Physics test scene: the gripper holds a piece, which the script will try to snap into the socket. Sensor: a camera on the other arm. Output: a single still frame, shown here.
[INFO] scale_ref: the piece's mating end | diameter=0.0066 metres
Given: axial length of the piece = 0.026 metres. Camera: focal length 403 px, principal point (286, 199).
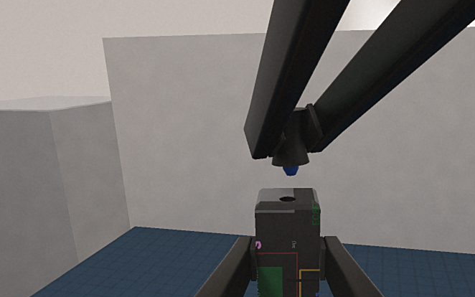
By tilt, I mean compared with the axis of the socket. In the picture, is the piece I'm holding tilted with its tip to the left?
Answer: No

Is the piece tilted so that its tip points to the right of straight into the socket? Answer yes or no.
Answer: yes

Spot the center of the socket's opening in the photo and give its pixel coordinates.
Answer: (287, 198)

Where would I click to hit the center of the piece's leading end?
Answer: (291, 174)

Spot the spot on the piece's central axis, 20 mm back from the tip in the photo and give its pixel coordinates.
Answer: (288, 125)

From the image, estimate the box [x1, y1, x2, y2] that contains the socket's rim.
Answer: [279, 196, 295, 201]

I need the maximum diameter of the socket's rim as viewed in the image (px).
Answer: 16 px

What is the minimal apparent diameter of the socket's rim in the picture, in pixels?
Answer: 5 px

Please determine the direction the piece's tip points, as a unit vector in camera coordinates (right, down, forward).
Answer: [0.06, 0.95, 0.30]

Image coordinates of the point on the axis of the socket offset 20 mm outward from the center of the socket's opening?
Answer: (287, 152)

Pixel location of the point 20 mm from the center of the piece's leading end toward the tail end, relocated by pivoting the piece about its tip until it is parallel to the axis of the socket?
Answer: (290, 125)

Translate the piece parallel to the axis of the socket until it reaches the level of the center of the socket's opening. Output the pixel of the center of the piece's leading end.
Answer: (291, 200)

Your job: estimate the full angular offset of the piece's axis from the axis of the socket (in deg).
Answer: 3°
